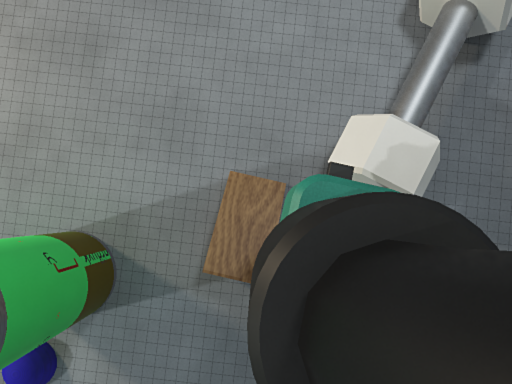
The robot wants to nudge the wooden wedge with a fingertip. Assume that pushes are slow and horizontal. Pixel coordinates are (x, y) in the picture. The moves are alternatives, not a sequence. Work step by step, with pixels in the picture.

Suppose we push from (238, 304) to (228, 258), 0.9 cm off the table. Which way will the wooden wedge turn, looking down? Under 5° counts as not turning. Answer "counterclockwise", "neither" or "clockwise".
Center of mass: (244, 238)
Looking along the push, its line passes 1.4 cm left of the center of mass.
Pushing on the left turns it clockwise.
Answer: clockwise

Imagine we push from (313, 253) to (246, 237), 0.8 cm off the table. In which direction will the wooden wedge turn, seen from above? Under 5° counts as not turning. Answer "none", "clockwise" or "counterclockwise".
Center of mass: (244, 238)
Looking along the push, its line passes 0.1 cm right of the center of mass.
That leaves almost no lever to turn it.
Answer: none

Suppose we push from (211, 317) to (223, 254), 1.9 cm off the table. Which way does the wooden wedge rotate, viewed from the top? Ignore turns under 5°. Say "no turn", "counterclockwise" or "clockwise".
Center of mass: (244, 238)
Looking along the push, its line passes 1.2 cm left of the center of mass.
Pushing on the left turns it clockwise.
Answer: clockwise

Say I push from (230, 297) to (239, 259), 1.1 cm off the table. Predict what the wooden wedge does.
Center of mass: (244, 238)
The line of the push goes through the center of mass.
That leaves almost no lever to turn it.
Answer: It slides along with almost no turn.

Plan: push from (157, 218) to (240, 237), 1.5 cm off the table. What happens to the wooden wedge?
Center of mass: (244, 238)
The line of the push goes through the center of mass.
That leaves almost no lever to turn it.
Answer: It slides along with almost no turn.

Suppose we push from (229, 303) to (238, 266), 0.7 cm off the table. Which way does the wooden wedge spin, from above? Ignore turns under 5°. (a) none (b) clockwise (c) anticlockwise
Center of mass: (244, 238)
The line of the push goes through the center of mass.
That leaves almost no lever to turn it.
Answer: a

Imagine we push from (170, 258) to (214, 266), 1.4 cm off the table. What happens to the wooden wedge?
Center of mass: (244, 238)
Looking along the push, its line passes 2.4 cm right of the center of mass.
Pushing on the right turns it counterclockwise.
Answer: It slides, and turns counterclockwise by about 15° (seen from above).

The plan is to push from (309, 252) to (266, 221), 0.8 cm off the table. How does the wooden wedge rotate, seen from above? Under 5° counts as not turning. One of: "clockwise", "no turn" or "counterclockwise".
Center of mass: (244, 238)
Looking along the push, its line passes 1.9 cm right of the center of mass.
Pushing on the right turns it counterclockwise.
Answer: counterclockwise
